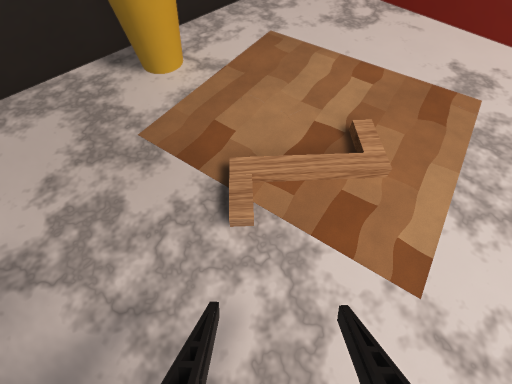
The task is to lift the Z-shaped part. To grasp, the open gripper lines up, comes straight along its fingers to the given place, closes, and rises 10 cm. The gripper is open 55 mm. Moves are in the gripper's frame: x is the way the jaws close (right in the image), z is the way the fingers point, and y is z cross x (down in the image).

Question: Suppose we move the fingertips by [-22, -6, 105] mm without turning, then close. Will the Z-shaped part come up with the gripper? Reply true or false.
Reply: true

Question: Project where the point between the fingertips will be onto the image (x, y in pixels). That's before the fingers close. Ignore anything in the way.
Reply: [244, 213]

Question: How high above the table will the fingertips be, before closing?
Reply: 7 mm

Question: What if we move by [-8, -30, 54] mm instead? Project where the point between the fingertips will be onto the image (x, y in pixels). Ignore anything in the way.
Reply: [261, 208]

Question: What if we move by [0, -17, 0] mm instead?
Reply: [280, 279]

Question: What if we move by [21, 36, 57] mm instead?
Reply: [300, 295]

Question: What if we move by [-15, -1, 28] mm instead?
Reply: [248, 273]

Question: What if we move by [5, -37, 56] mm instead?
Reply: [282, 197]
